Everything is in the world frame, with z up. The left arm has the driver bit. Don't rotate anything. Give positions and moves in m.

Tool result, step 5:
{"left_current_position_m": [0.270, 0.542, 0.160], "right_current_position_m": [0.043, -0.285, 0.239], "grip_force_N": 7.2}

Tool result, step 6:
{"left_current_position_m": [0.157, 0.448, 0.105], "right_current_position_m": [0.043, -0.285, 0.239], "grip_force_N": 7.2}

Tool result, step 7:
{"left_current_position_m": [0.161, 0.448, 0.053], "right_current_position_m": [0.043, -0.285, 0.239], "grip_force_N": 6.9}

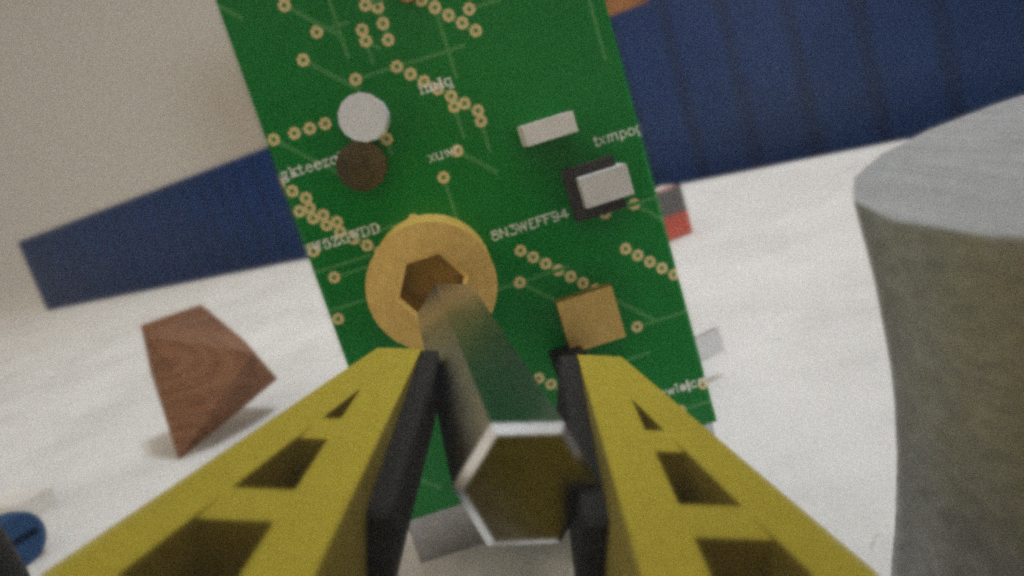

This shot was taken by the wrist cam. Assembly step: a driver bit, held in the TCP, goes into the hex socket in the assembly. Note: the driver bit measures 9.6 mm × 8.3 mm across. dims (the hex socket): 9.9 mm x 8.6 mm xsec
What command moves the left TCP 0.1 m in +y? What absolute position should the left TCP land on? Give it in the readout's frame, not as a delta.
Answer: [0.161, 0.548, 0.053]

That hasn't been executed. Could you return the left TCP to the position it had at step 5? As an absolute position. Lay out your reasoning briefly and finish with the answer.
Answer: Now at [0.161, 0.448, 0.053]
Move by [0.109, 0.094, 0.107]
x: 0.161 + 0.109 = 0.270
y: 0.448 + 0.094 = 0.542
z: 0.053 + 0.107 = 0.160
Answer: [0.270, 0.542, 0.160]
